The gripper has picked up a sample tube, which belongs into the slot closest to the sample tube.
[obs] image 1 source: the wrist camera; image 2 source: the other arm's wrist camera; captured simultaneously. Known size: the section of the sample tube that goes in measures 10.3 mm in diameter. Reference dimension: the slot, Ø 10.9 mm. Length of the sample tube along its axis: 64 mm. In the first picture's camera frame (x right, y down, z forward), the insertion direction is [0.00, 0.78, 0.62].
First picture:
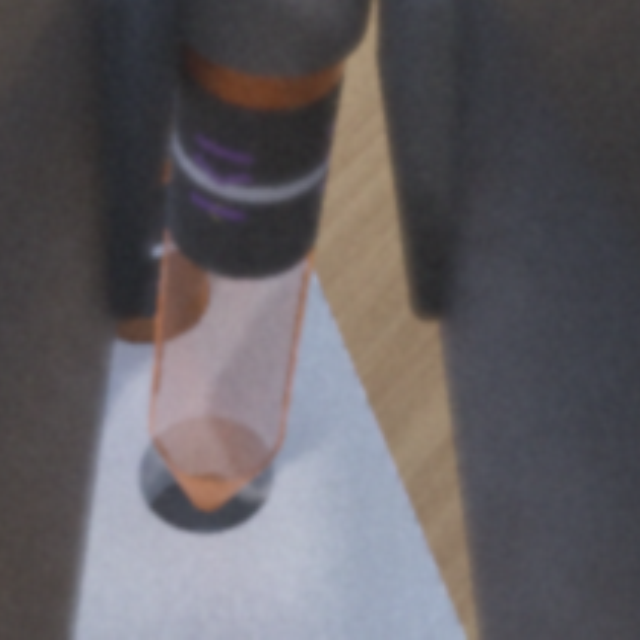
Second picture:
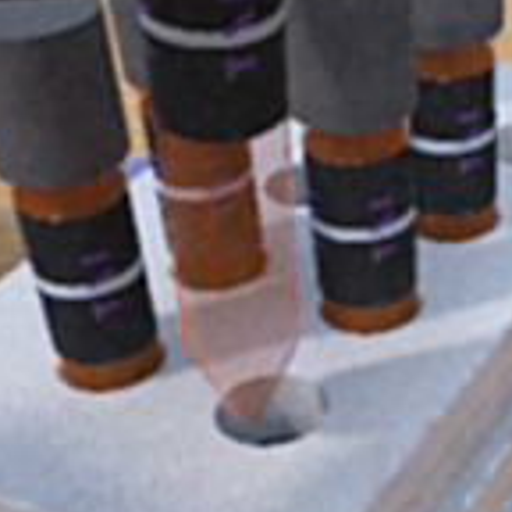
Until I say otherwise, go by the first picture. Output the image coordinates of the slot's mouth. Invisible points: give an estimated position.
[206, 473]

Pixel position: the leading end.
[207, 495]

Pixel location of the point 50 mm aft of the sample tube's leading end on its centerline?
[267, 20]

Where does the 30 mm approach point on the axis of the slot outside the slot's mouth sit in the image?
[197, 219]

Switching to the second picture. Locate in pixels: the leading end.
[247, 414]

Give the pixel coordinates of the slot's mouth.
[271, 409]

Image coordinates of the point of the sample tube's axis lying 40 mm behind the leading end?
[212, 4]

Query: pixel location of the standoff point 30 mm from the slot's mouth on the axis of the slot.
[227, 116]

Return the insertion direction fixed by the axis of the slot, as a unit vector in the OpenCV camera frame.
[0.03, 0.76, 0.65]

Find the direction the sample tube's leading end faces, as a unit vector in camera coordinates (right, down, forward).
[-0.05, 0.72, 0.69]

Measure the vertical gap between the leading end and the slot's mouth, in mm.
1 mm

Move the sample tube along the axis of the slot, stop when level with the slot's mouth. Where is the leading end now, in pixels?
[249, 424]

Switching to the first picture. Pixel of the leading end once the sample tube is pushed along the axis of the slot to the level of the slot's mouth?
[208, 505]

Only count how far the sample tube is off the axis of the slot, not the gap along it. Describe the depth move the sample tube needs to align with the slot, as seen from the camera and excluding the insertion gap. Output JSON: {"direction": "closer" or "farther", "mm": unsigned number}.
{"direction": "farther", "mm": 3}

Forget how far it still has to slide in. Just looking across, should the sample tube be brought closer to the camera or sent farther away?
farther away

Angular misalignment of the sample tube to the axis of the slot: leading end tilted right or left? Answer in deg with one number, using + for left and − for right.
5
